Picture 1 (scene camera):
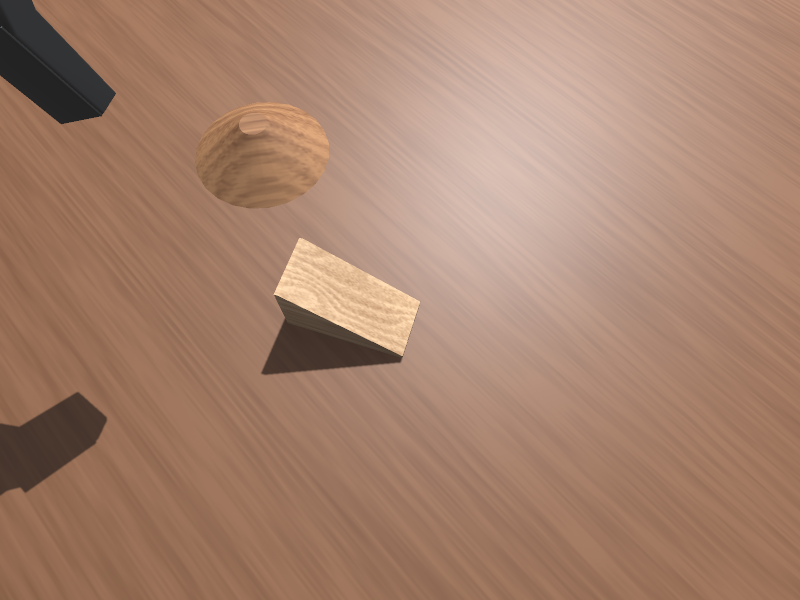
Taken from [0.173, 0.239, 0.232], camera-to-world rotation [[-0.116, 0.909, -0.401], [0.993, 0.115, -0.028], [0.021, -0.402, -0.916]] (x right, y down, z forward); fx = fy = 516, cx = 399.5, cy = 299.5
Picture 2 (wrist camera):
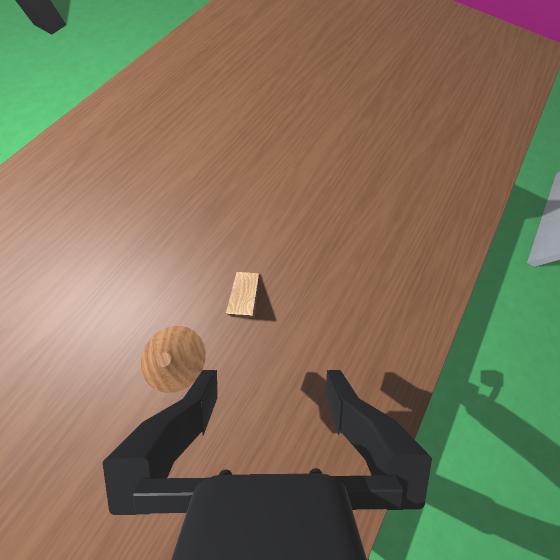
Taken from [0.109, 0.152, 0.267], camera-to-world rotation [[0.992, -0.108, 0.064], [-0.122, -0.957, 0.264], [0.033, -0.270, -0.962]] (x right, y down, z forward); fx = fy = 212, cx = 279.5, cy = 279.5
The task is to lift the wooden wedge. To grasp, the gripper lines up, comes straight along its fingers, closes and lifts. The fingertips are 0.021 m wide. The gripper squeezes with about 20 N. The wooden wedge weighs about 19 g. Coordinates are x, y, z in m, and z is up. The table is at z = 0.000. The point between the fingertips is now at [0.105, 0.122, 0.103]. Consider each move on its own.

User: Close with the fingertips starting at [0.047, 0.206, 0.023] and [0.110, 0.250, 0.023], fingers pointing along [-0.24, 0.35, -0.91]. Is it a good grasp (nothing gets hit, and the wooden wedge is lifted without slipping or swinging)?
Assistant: No.

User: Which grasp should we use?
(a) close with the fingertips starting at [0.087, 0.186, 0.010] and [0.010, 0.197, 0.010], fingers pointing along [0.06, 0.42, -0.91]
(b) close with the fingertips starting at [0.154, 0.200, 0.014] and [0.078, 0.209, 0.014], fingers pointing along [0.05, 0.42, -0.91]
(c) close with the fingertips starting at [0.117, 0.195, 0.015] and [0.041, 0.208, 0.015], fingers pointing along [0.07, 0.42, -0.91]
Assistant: (c)

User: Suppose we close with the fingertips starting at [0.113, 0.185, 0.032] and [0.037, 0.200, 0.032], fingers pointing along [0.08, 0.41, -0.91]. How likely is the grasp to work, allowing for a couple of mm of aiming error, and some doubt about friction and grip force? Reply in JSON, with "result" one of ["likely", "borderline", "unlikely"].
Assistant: {"result": "likely"}
